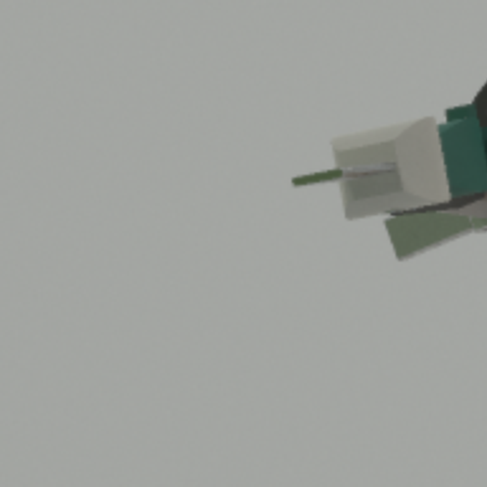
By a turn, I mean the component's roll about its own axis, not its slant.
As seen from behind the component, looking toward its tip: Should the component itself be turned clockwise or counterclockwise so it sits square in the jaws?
clockwise
